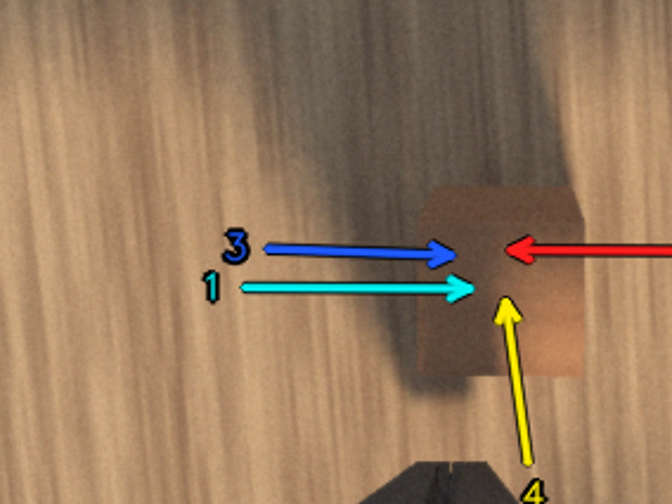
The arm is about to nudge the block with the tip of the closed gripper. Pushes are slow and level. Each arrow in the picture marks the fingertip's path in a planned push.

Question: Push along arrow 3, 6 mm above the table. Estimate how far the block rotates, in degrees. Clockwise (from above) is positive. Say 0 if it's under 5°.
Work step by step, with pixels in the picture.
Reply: The push goes from [268, 248] to [450, 255].
In the picture, it goes mostly right.
The center of mass is at [502, 272]. Projected to the push's height, it's at [502, 260].
The push's line passes through the center of mass.
Pushing right, through the center of mass, slides it with almost no turn.
Answer: 0
